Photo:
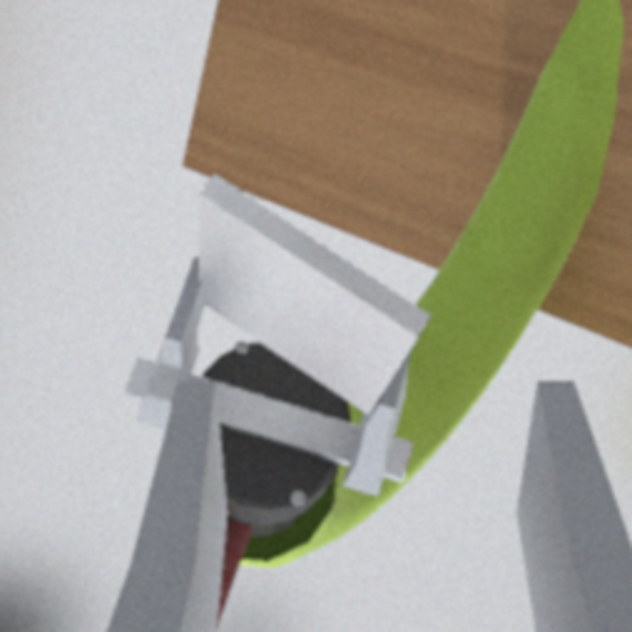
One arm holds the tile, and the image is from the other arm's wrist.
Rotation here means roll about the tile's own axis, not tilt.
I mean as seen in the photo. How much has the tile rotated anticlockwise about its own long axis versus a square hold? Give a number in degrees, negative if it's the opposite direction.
-17
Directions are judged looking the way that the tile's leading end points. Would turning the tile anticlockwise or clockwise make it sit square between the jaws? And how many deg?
Clockwise, 17 degrees
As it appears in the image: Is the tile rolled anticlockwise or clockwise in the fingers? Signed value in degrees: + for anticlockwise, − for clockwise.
-17
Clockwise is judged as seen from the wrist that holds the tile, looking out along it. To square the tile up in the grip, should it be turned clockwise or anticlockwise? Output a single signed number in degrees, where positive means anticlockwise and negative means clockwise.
-17
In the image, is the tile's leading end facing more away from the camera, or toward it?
Toward
